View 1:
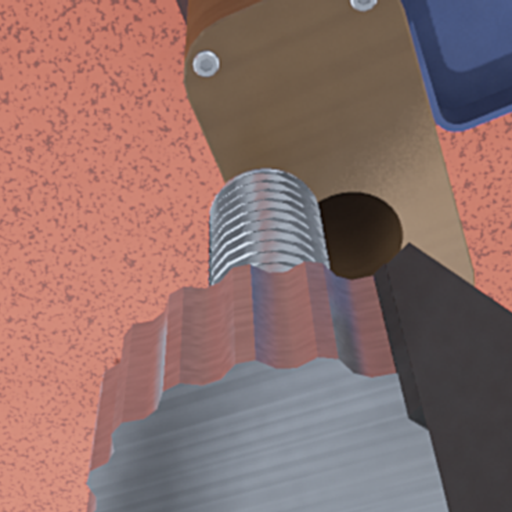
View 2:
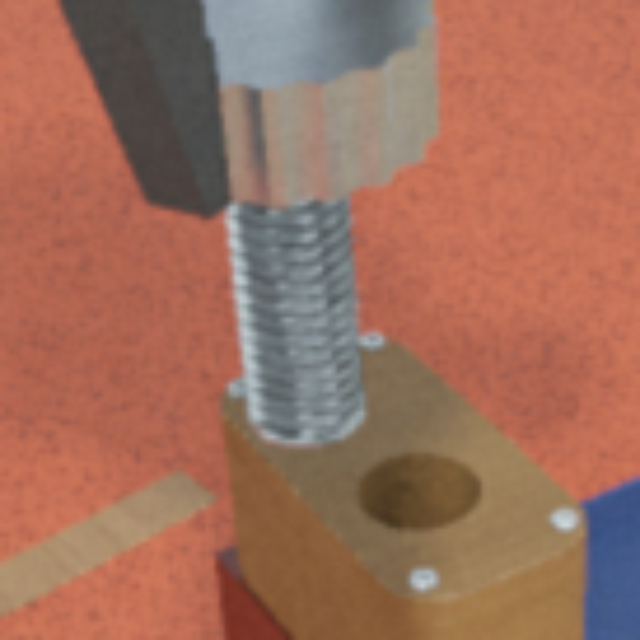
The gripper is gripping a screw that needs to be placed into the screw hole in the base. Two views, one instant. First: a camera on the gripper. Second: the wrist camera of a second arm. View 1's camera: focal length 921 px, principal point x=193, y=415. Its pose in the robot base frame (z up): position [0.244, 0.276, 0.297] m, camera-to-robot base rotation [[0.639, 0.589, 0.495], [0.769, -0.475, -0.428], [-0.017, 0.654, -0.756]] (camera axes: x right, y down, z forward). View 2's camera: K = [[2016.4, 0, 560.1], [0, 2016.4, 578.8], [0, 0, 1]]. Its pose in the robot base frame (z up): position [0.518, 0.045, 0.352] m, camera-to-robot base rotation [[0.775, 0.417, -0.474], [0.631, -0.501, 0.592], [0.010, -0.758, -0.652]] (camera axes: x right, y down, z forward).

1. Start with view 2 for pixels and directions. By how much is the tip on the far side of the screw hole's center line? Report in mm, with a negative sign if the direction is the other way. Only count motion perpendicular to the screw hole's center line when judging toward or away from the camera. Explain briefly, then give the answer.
View 2: tip at x=307, y=415, screw hole at x=418, y=491
View 1: tip at x=263, y=217, screw hole at x=347, y=241
Let g be the gap along the axis, d the offset away from view 2's camera, and s the offset to the right in view 2
s ≈ -17.9 mm
In view 2 it looks 13.6 mm out along the axis: 0.79 g + 0.62 d + 0.02 s = 13.6
In view 1 it looks -7.7 mm out along the axis: 0.52 g - 0.8 d + 0.31 s = -7.7
Solving: g = 10.3 mm, d = 9.4 mm
Answer: 9.4
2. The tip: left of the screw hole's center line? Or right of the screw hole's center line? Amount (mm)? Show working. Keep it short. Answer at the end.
Tip at x=307, y=415, screw hole at x=418, y=491
Gap along the axis ≈ 10.3 mm
Pushed straight in, it lands at x=311, y=464
Its miss has a component of 105.3 px left
Scale that way ≈ 5.88 px/mm
Offset = 105.3 / 5.88 = 17.9 mm
Answer: Left, 17.9 mm
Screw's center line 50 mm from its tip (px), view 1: x=278, y=398
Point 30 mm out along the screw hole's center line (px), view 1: x=366, y=333
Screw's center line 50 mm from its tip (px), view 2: x=283, y=149
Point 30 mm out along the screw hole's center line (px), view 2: x=412, y=343
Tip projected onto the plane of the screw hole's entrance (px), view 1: x=261, y=189
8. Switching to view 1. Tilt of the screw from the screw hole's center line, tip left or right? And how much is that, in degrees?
0 deg
